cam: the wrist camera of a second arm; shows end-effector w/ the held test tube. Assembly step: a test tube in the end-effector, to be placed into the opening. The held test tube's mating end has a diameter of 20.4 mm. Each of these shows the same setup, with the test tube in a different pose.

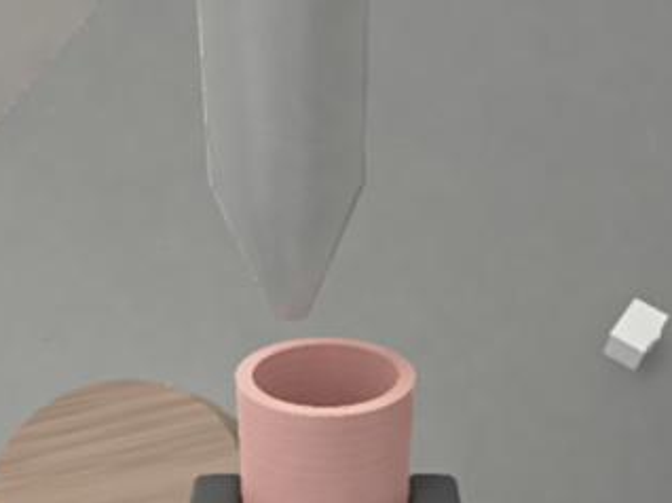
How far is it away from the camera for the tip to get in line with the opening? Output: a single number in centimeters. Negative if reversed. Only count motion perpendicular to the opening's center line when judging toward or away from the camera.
-0.11

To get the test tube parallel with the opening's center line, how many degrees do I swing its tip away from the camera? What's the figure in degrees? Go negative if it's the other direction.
0

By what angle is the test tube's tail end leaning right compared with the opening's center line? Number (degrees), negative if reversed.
0

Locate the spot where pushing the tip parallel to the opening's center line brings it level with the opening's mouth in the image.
(291, 370)

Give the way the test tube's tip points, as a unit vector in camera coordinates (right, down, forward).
[0.00, 0.84, 0.55]

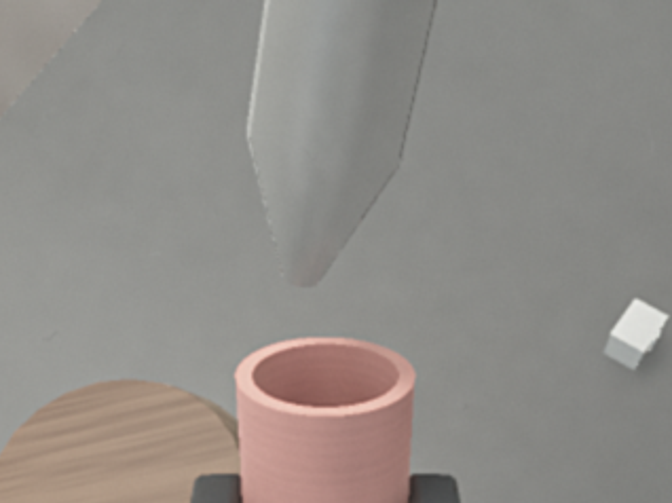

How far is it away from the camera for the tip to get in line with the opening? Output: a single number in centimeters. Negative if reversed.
-0.27

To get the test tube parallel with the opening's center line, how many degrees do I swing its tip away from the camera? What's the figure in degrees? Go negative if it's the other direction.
-1

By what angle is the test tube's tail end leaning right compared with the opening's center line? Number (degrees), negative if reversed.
+11

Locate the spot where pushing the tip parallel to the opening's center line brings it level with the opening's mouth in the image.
(301, 365)

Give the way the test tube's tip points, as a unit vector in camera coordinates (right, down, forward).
[-0.19, 0.82, 0.54]

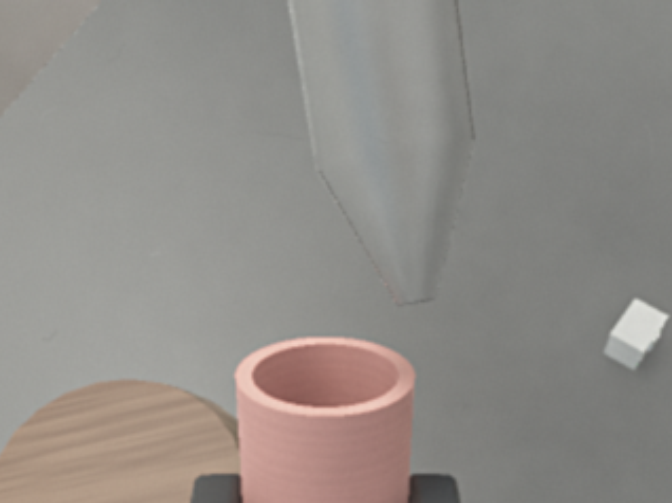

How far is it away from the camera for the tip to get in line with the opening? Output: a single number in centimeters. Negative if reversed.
+0.75

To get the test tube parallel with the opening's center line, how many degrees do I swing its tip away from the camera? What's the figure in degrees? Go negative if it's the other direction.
+19

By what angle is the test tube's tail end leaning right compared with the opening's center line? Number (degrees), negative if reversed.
-11

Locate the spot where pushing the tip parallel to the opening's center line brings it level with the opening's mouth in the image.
(411, 399)

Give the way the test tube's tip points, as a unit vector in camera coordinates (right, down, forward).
[0.17, 0.96, 0.23]

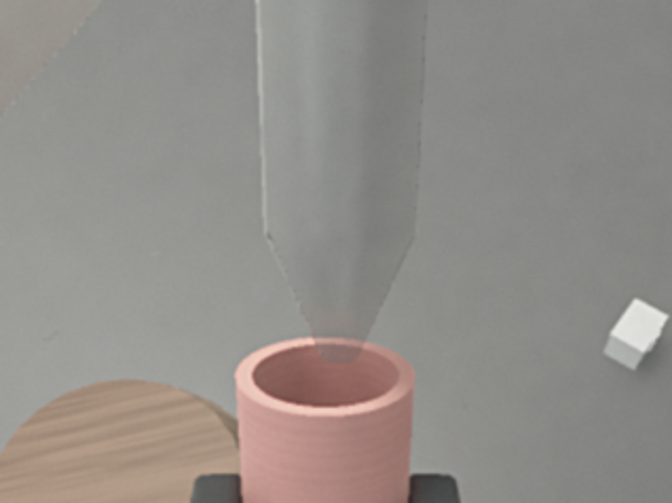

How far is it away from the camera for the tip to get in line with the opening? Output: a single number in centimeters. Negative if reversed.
-0.02

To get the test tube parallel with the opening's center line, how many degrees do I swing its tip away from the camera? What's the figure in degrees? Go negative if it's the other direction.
0

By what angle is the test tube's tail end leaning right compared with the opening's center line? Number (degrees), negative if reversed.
0

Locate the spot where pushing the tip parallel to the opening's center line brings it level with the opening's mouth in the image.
(339, 373)

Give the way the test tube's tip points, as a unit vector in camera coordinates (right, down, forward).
[0.00, 0.84, 0.55]

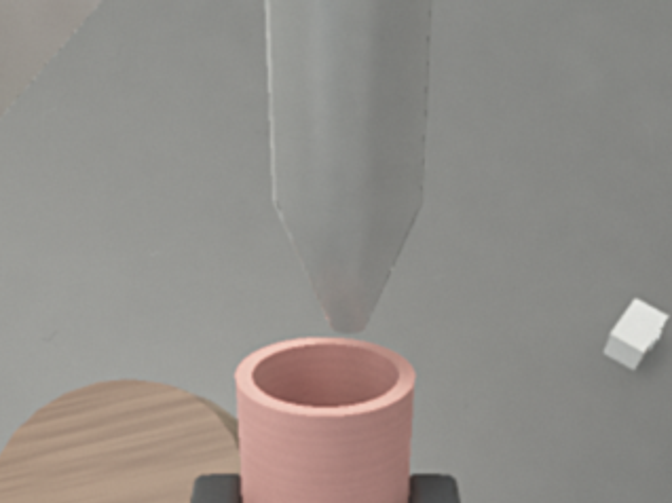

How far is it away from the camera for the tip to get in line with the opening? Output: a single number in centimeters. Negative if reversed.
-0.42

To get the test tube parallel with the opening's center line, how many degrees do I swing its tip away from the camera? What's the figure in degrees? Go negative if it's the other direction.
0

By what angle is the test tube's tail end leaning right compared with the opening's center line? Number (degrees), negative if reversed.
-1

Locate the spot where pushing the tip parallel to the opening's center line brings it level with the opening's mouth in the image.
(347, 361)

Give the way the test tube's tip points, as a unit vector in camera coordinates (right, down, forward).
[0.01, 0.84, 0.54]
